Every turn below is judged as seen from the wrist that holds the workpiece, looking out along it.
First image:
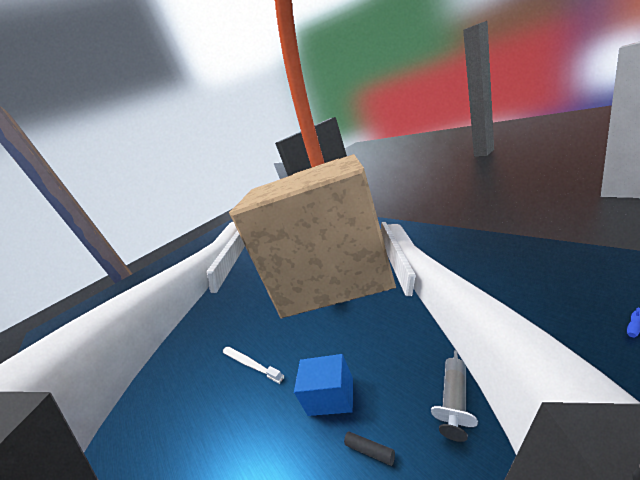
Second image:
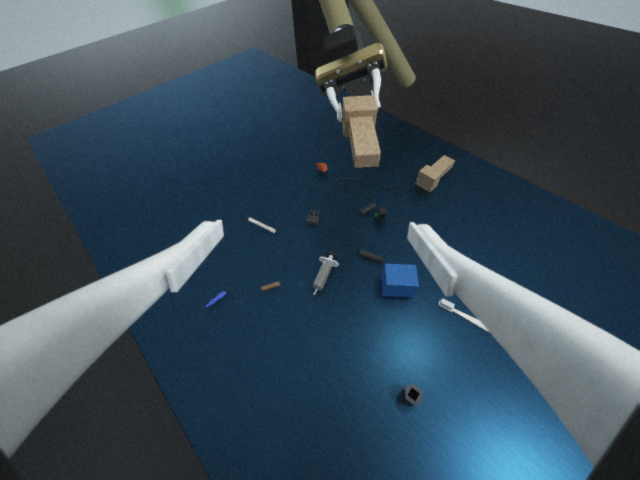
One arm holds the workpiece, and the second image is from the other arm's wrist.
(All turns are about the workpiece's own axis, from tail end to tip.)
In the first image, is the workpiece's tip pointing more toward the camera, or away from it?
Away

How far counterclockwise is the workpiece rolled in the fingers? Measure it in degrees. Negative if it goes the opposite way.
19
